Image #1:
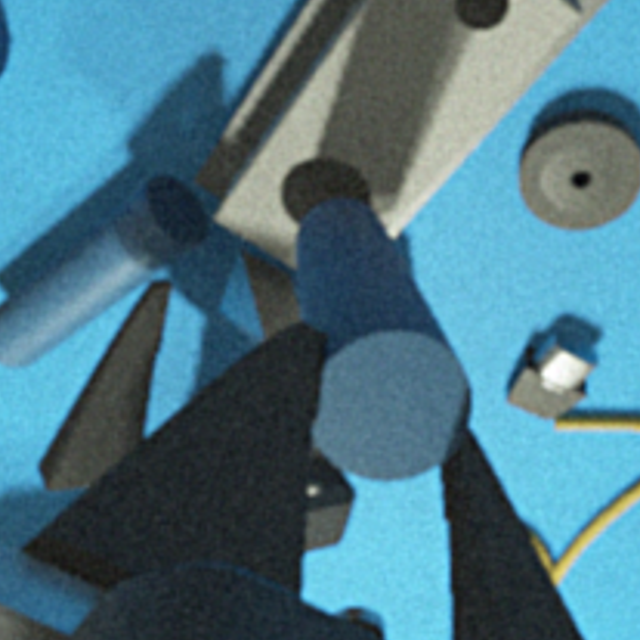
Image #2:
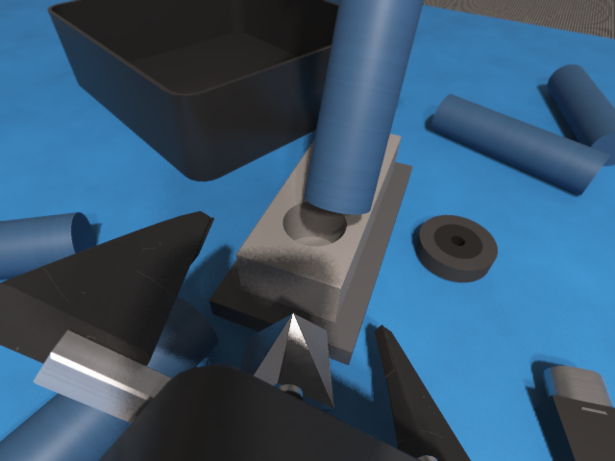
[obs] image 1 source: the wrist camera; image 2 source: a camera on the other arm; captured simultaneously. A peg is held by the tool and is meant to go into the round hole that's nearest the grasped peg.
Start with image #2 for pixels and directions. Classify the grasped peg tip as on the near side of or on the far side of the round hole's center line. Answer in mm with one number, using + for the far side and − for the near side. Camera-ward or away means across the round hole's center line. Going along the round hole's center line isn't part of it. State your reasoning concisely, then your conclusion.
Image #2: tip at (337,202), round hole at (314,222)
Image #1: tip at (342,244), round hole at (325,198)
Let g be the gap along the axis, d the offset away from image #2's camera, and s the offset to the right in image #2
s ≈ 8.3 mm
In image #2 it looks 8.4 mm out along the axis: 0.72 g + 0.7 d - 0.03 s = 8.4
In image #1 it looks 10.5 mm out along the axis: 0.56 g - 0.83 d + 0.03 s = 10.5
Solving: g = 14.5 mm, d = -2.6 mm
=> -2.6
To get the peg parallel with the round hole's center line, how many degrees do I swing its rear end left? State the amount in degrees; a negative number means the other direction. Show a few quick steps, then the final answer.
Tip at (337,202)
50 mm back along its center line: (368,61)
If it were straight, that would be at (353,72)
The difference has a component of 17.0 px right
At about 3.22 px/mm, that's 17.0 / 3.22 = 5.3 mm
Its rear end leans asin(5.3 / 50) = 6° that way, so its tip points left
=> 6
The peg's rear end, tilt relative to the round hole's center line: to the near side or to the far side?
far side
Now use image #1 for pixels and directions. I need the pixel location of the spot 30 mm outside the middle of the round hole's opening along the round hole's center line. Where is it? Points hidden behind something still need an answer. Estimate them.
(305,261)
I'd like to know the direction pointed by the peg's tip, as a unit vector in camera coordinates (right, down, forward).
[-0.13, -0.31, 0.94]
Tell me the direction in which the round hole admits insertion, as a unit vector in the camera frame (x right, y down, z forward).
[0.12, -0.62, 0.77]
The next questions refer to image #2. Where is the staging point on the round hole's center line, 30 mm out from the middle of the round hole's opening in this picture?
(318,163)
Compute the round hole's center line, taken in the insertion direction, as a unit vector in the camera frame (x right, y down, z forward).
[-0.02, 0.69, 0.73]
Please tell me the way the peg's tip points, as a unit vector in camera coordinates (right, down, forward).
[-0.17, 0.91, 0.38]
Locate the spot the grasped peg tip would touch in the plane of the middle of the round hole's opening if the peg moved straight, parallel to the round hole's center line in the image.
(334,228)
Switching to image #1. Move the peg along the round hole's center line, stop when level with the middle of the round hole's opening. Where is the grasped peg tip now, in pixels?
(350,215)
